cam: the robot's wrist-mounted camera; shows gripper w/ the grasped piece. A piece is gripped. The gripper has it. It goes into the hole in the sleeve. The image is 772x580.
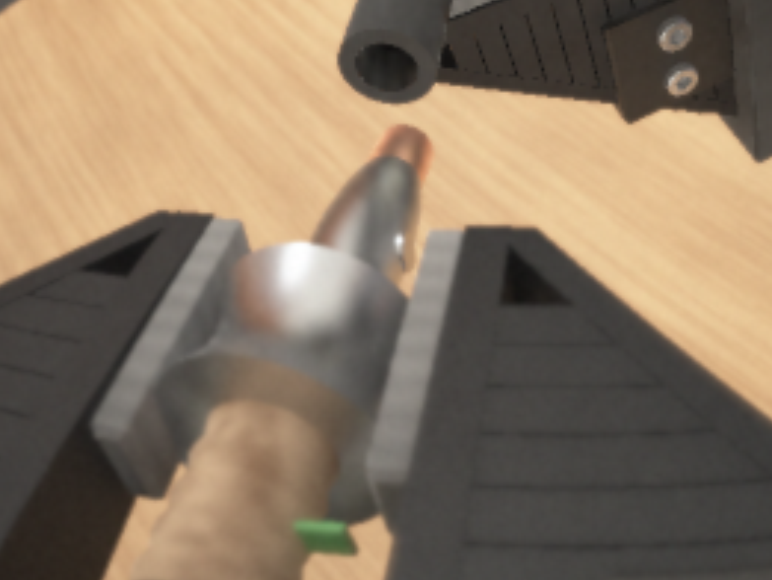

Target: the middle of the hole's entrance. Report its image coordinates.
(386, 68)
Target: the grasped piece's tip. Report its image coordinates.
(406, 149)
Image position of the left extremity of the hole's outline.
(356, 60)
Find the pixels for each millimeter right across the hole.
10.7
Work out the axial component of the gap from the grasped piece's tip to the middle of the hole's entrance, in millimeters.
7.7
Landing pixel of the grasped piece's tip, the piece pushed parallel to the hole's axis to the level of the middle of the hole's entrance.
(419, 89)
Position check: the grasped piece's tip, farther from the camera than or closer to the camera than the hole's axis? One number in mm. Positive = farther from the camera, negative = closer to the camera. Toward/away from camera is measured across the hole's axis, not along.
1.6
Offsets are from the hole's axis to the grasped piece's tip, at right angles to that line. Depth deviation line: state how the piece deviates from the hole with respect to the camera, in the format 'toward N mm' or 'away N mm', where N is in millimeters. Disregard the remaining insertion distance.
away 1.6 mm
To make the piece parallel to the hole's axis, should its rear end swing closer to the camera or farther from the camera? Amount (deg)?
18.9° farther
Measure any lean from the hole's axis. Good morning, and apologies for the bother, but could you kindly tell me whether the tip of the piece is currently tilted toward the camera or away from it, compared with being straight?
Away
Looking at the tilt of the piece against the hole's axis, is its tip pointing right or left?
Right
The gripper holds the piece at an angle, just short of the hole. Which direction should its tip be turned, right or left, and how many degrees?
Left, 7.1 degrees
